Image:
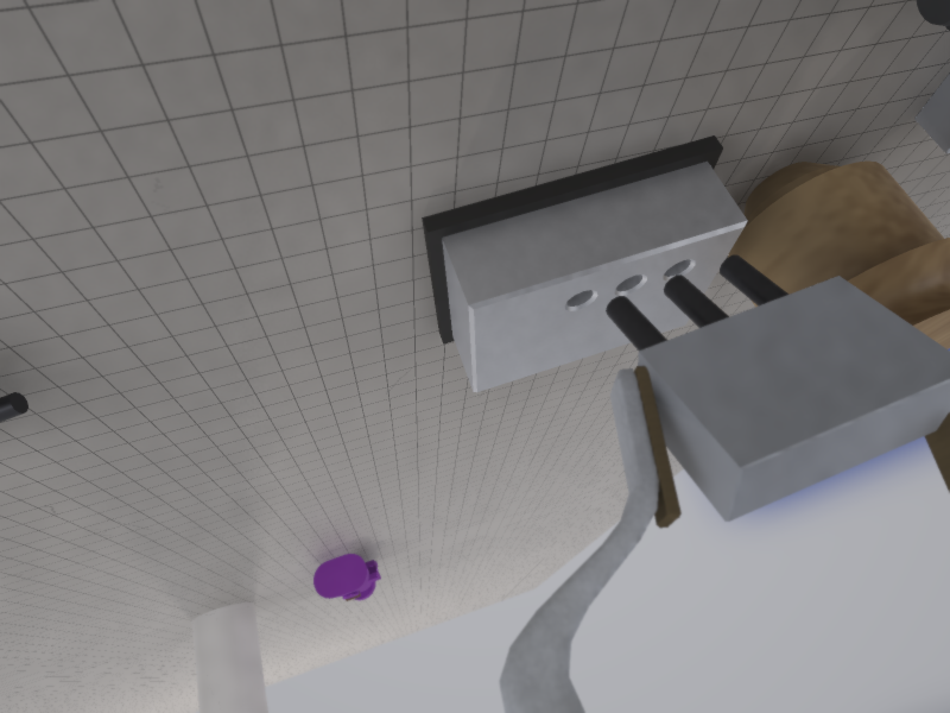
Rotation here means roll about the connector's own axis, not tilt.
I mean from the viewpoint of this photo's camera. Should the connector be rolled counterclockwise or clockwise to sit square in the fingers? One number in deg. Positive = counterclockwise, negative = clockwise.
-5

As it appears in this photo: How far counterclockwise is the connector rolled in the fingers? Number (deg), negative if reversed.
+5

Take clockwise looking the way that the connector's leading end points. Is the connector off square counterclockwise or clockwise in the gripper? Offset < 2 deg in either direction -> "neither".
counterclockwise
